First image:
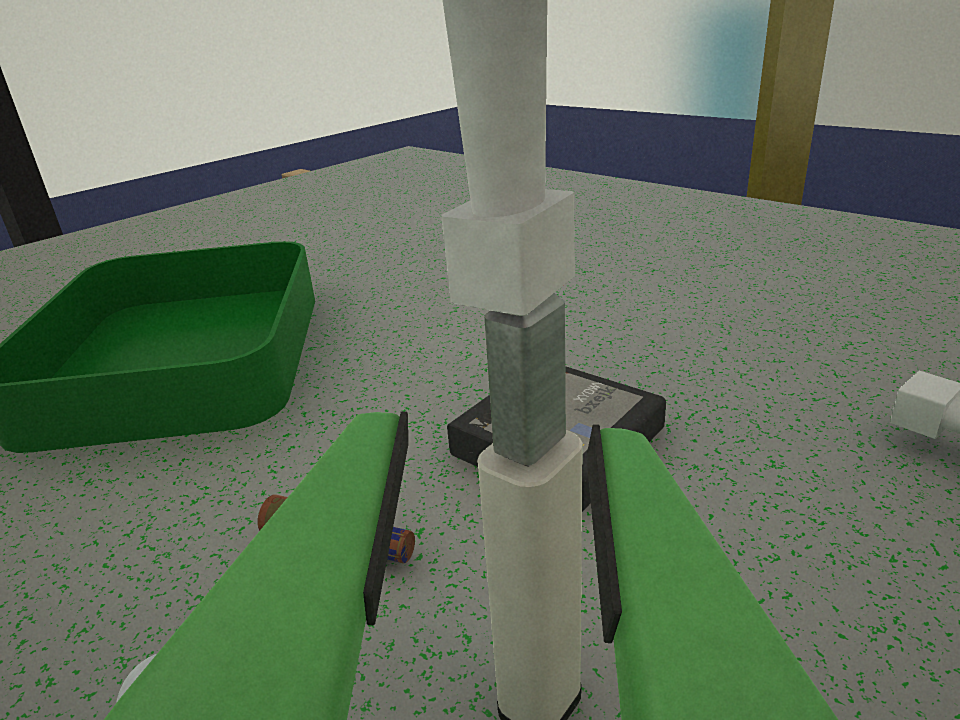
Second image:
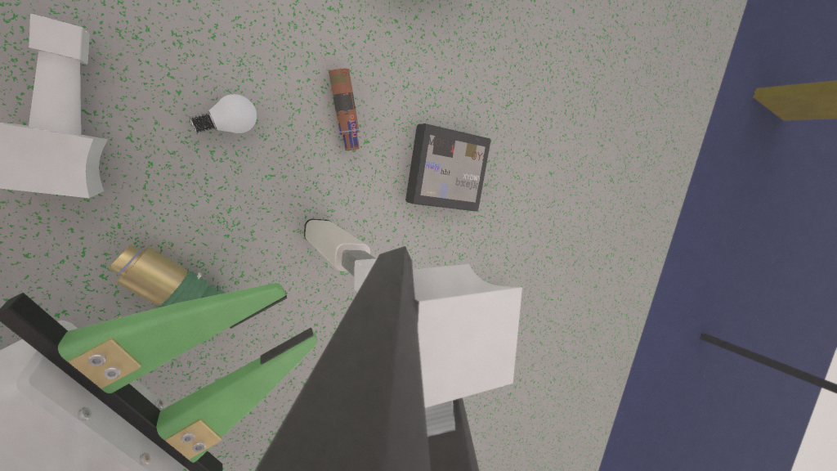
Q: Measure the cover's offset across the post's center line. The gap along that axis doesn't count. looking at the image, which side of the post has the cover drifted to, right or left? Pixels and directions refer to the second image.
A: left
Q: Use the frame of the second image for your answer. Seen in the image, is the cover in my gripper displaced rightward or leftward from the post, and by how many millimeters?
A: Leftward, 1.3 mm
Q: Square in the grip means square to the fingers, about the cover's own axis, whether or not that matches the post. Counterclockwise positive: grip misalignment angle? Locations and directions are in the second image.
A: -28°
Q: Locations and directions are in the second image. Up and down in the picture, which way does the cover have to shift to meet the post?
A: Down
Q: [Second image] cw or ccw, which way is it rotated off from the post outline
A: ccw
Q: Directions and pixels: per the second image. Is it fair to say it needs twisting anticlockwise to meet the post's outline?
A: No
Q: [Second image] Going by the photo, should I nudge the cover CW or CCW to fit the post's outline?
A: Nudge it 6° CW.
